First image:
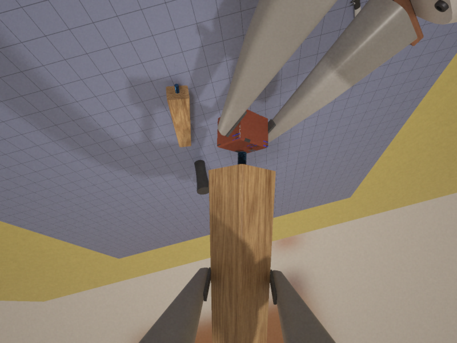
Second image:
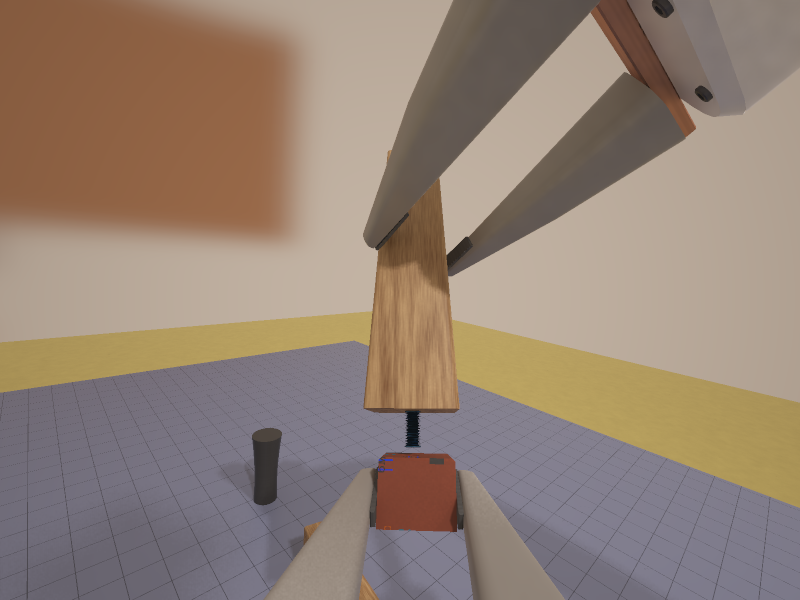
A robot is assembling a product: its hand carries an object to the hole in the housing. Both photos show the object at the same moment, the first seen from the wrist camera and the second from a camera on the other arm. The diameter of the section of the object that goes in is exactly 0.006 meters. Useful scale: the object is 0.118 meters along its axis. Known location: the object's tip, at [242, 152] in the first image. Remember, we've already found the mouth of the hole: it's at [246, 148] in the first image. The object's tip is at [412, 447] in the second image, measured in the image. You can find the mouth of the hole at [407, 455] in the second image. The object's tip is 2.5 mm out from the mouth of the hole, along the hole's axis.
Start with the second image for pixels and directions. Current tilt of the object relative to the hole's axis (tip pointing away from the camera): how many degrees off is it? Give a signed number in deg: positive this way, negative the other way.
-1
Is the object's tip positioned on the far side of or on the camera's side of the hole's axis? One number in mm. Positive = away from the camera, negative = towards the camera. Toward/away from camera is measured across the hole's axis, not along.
1.7
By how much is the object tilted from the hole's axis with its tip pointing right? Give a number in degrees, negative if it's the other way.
1
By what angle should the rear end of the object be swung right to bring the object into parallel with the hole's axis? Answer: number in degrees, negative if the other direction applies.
1
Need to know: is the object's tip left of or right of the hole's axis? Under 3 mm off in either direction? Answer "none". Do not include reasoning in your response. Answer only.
none
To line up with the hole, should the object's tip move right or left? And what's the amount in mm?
left, 1.9 mm
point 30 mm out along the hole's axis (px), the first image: [246, 195]
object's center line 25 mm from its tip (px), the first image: [241, 191]
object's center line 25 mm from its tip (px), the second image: [412, 374]
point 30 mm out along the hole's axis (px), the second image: [408, 366]
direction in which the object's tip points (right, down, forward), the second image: [-0.01, 0.94, -0.33]
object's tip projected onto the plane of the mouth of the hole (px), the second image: [412, 454]
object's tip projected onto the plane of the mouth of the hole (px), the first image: [242, 148]
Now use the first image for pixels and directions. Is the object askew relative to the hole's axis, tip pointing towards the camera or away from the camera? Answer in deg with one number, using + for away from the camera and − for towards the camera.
-1
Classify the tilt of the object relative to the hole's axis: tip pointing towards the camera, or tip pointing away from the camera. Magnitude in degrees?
towards, 1°
